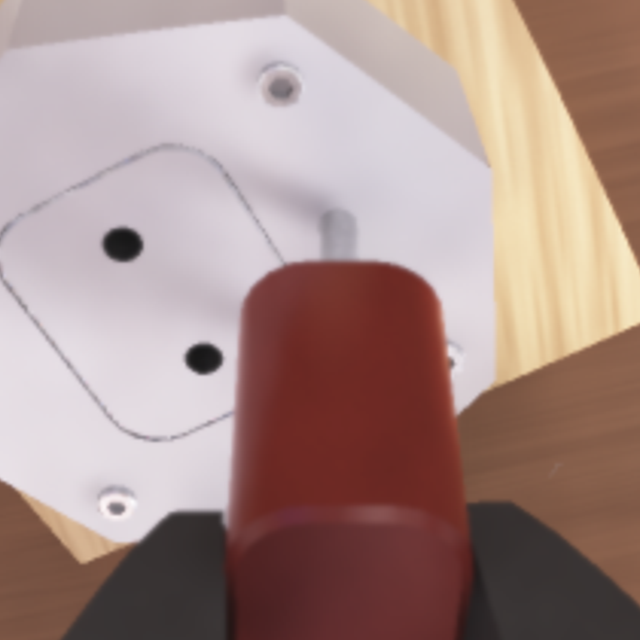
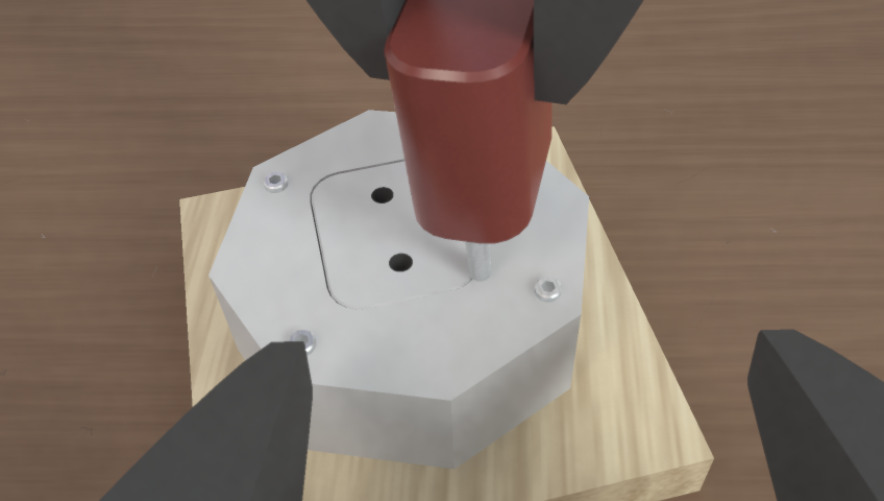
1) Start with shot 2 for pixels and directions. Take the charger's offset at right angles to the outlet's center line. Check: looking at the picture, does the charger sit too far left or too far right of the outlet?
Too far right
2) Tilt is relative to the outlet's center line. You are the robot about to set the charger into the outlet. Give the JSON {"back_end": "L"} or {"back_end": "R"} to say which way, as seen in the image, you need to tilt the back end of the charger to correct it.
{"back_end": "R"}
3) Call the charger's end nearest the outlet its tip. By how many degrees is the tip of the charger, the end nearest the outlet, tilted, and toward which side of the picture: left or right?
4° to the right
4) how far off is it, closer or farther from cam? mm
closer, 4.5 mm
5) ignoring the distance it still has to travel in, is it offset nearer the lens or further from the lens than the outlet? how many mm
nearer the lens, 4.5 mm
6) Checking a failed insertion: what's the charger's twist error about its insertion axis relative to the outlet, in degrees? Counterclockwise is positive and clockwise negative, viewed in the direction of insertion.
-28°
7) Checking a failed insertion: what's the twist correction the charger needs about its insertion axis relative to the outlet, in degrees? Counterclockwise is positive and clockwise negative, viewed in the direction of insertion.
28°
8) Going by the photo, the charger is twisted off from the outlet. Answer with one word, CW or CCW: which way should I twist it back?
CCW
